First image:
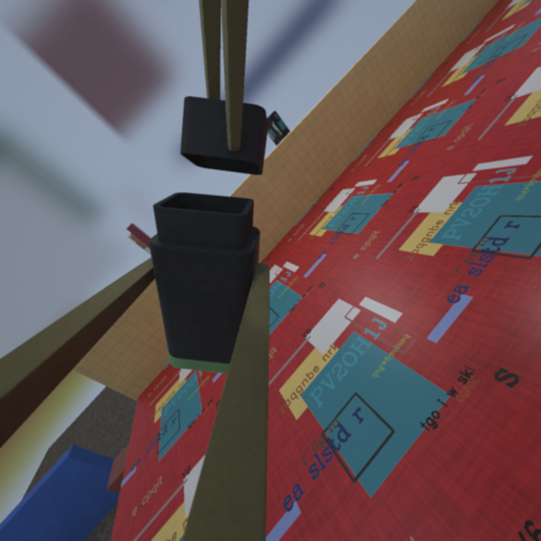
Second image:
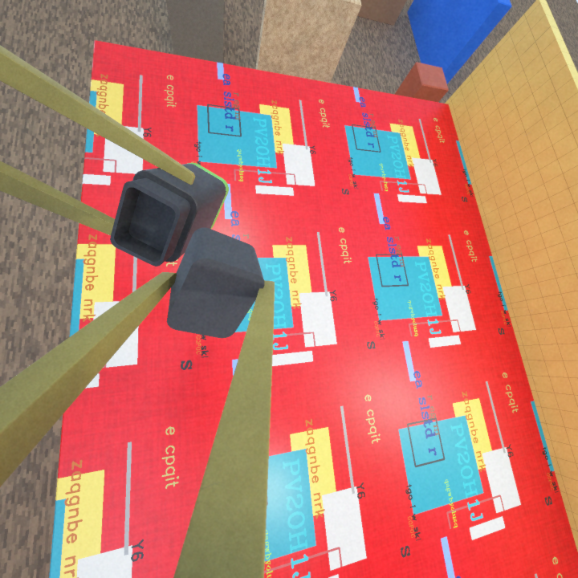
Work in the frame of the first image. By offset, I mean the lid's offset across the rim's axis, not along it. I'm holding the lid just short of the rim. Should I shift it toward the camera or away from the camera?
I should shift it toward the camera.
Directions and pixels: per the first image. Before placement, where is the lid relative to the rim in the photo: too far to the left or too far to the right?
It's too far to the right.
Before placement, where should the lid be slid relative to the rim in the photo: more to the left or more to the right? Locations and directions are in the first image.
It should be slid more to the left.
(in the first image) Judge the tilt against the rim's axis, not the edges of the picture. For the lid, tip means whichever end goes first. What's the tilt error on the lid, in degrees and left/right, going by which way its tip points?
7° left
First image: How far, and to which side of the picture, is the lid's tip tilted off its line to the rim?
7° to the left
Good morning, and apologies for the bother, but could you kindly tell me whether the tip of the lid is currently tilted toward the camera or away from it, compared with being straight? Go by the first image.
Toward
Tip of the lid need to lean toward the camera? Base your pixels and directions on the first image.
No
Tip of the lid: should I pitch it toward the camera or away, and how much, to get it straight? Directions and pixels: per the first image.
Away, 19°
